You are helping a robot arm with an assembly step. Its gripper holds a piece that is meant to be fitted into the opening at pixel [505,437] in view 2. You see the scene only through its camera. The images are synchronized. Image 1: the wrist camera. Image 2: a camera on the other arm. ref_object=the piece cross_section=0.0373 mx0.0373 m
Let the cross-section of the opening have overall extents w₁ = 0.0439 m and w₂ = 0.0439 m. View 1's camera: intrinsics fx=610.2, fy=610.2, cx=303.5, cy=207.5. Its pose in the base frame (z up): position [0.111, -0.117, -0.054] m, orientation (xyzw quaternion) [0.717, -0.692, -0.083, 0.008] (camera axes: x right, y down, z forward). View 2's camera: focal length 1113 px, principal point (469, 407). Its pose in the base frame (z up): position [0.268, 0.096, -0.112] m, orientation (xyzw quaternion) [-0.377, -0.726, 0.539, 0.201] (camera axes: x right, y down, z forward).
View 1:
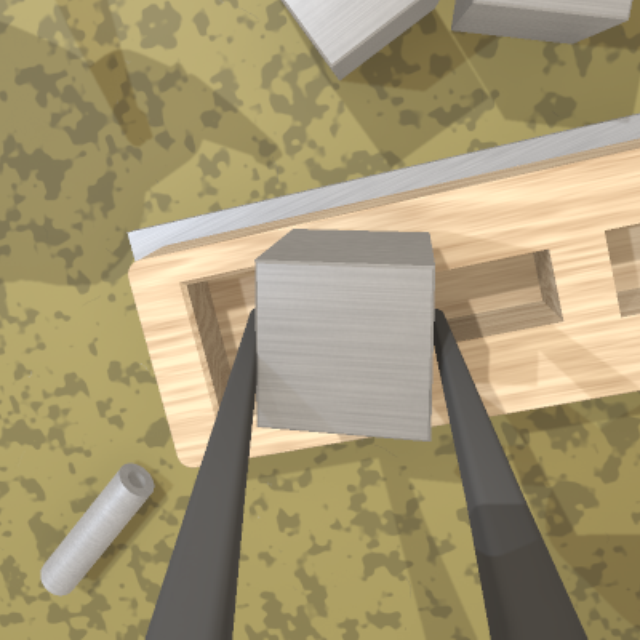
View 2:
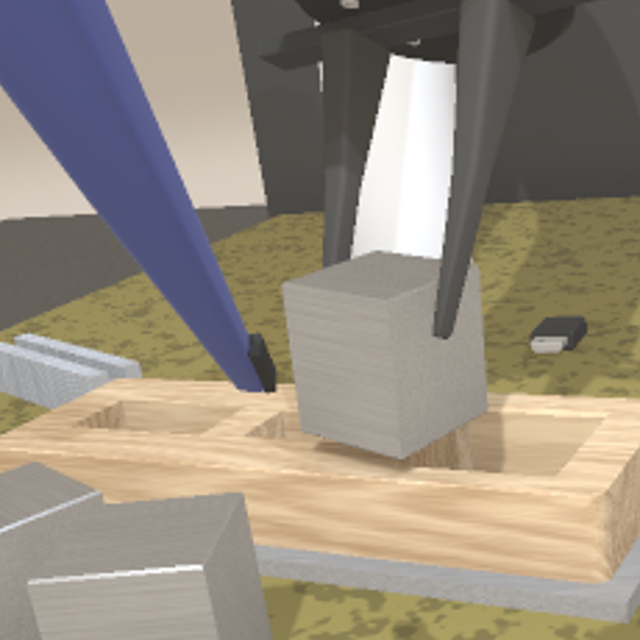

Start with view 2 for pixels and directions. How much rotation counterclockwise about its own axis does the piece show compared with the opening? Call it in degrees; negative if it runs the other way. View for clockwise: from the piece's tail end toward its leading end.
-13
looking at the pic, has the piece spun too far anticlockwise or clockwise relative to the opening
clockwise
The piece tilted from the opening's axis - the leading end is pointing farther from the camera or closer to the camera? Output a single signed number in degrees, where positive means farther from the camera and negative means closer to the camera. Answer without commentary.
3
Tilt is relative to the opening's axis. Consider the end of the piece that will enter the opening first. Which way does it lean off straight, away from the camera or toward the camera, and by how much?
Away from the camera, 3°
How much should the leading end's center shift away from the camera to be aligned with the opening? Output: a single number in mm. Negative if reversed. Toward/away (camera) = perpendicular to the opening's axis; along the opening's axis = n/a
-5
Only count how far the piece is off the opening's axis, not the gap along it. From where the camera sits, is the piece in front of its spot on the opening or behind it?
behind
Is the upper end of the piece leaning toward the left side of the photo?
No
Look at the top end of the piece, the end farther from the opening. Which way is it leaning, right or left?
Right
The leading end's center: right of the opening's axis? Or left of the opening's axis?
Left
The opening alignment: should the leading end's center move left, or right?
Right
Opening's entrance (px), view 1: (273, 341)
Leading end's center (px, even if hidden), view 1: (359, 296)
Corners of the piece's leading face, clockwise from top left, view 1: (295, 230), (427, 234), (424, 362), (296, 354)
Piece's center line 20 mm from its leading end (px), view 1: (352, 317)
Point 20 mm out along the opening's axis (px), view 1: (261, 367)
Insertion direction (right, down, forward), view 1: [0.11, -0.13, 0.99]
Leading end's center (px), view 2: (395, 422)
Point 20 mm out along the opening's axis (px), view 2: (497, 369)
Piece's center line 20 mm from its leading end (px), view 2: (388, 355)
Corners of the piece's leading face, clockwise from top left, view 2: (304, 432), (390, 390), (485, 412), (401, 460)
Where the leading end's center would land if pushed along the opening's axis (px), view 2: (398, 445)
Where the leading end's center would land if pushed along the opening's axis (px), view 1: (359, 290)
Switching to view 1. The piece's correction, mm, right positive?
-20 mm
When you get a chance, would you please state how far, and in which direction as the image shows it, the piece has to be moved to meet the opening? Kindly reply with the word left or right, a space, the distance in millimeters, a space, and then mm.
left 20 mm
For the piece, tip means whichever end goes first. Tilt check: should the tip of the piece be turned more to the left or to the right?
left
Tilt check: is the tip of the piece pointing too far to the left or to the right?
right
